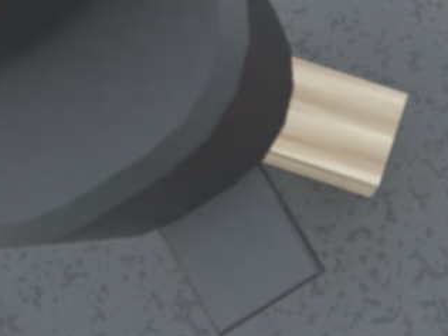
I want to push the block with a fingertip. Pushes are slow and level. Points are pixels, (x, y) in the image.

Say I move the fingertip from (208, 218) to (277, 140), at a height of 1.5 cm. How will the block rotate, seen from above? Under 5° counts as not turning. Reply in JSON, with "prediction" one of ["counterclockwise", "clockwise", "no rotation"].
{"prediction": "clockwise"}
